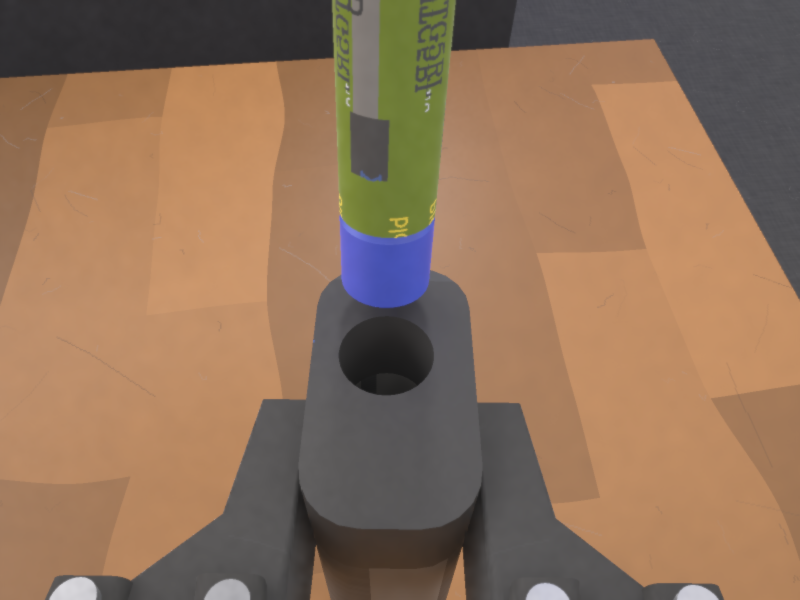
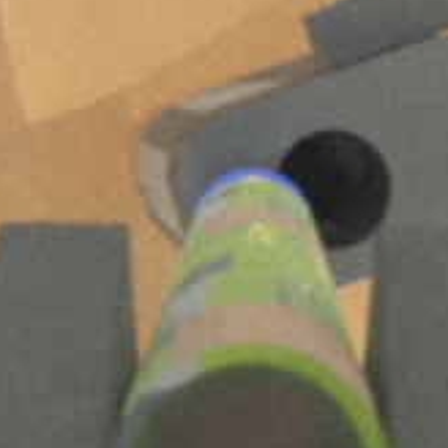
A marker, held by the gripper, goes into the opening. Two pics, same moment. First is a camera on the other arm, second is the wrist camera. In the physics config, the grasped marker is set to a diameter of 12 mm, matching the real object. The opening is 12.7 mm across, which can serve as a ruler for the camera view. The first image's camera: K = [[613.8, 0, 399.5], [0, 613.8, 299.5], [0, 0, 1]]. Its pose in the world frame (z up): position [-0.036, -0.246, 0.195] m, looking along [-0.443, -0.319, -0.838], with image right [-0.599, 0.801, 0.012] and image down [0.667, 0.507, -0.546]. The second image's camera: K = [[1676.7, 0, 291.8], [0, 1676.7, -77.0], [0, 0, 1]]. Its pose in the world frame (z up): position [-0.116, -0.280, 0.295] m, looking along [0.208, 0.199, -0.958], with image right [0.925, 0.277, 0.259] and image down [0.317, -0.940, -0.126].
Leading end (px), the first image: [385, 283]
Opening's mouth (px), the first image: [386, 353]
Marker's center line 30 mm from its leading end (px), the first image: [391, 70]
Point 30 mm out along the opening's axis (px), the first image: [387, 176]
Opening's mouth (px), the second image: [332, 189]
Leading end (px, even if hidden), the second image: [252, 226]
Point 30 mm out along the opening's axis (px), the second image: [394, 209]
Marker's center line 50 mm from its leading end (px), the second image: [251, 300]
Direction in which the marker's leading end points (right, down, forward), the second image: [-0.02, 0.07, 1.00]
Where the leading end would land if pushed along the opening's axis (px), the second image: [248, 224]
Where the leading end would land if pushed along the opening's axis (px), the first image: [385, 298]
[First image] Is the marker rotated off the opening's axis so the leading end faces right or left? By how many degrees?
Left, 1°
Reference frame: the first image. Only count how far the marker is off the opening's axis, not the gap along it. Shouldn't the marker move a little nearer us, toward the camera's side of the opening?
Yes
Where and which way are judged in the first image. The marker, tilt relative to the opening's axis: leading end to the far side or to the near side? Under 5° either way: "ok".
Near side
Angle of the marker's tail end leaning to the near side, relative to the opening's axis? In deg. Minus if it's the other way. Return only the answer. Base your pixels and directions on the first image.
-8
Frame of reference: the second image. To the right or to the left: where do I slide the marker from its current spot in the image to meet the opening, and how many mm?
To the right, 9 mm
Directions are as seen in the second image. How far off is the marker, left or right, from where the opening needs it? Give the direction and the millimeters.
9 mm left
